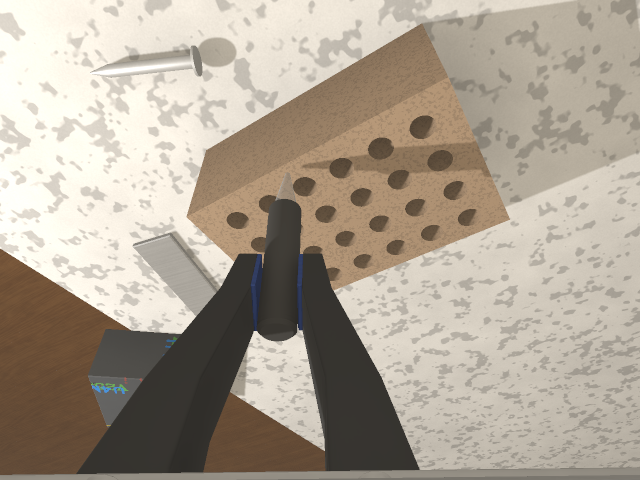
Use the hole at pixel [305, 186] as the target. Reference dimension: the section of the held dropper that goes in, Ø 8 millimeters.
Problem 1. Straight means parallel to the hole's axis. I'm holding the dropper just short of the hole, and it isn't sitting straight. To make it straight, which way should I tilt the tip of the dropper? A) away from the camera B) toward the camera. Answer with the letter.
A

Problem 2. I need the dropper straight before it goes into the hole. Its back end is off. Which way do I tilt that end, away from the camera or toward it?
Toward the camera.

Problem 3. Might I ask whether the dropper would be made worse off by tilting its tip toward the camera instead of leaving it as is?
Yes

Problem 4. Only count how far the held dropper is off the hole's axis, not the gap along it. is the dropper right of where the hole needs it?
no

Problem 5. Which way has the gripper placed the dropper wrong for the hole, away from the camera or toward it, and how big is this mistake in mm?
Toward the camera, 8.3 mm.
